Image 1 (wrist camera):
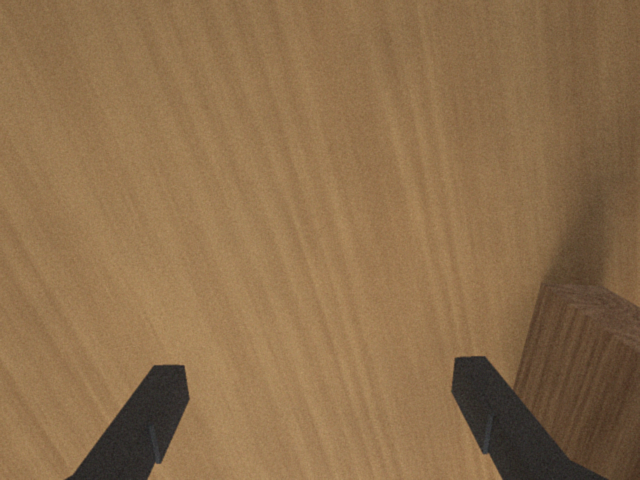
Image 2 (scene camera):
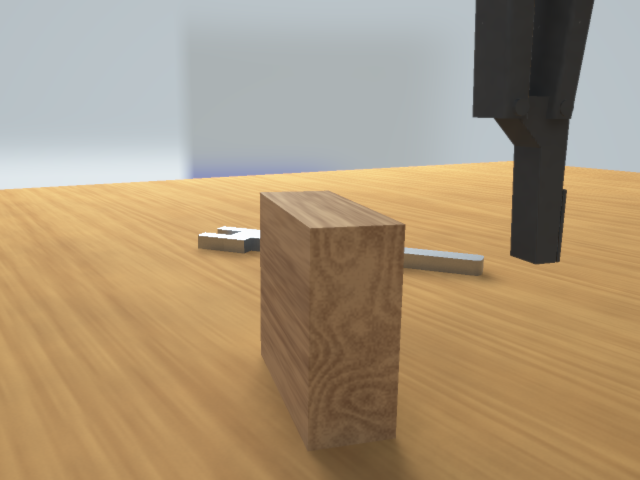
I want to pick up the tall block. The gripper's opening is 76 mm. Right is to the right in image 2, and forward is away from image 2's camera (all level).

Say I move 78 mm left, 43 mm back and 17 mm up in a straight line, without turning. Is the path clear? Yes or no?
No
